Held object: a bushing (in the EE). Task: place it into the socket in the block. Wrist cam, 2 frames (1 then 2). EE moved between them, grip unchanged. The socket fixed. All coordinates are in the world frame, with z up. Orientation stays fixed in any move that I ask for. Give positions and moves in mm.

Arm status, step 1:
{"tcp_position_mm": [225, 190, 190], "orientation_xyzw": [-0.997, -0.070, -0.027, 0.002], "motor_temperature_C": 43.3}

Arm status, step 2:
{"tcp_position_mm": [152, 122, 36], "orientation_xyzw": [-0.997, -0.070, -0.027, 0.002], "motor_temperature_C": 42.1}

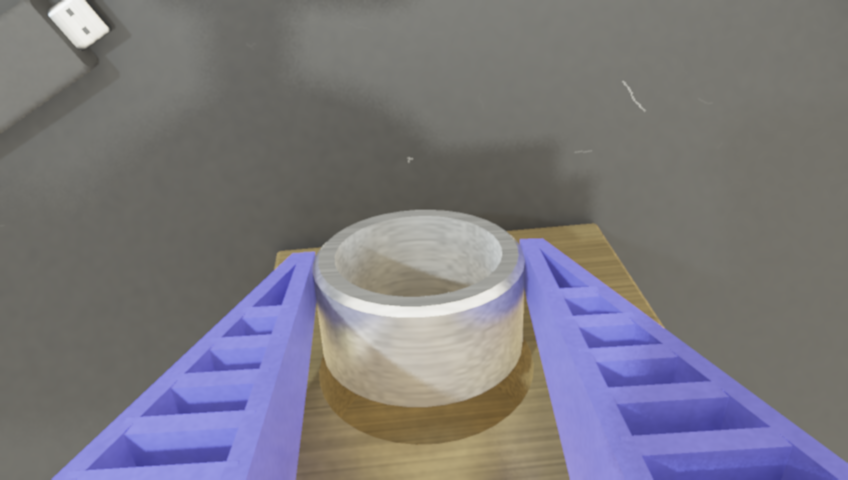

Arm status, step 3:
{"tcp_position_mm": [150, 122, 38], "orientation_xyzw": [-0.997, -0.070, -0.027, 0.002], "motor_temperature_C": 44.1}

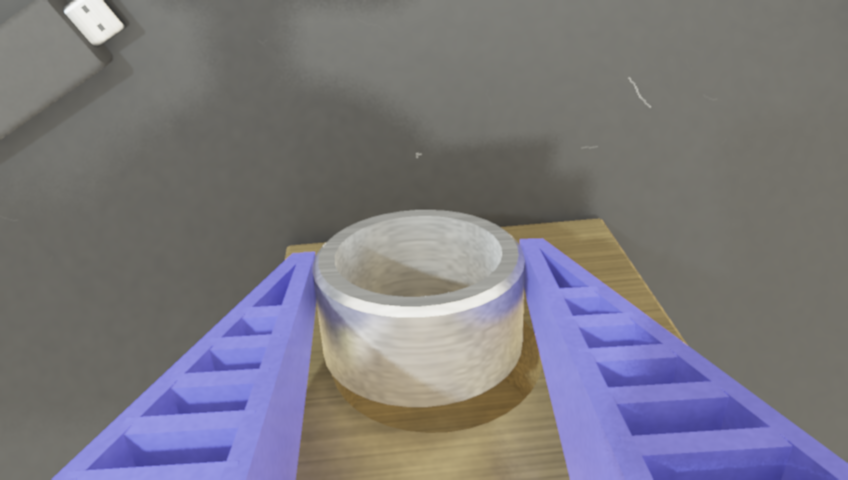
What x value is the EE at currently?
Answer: 150

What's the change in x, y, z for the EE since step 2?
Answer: [-2, 0, 2]

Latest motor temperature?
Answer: 44.1 C
